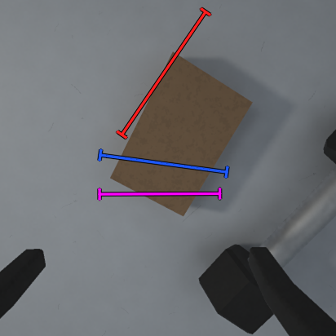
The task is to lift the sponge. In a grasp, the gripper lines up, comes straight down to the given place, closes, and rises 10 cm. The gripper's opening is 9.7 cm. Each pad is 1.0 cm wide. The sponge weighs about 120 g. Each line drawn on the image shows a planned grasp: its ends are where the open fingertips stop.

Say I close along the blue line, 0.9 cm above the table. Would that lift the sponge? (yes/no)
yes
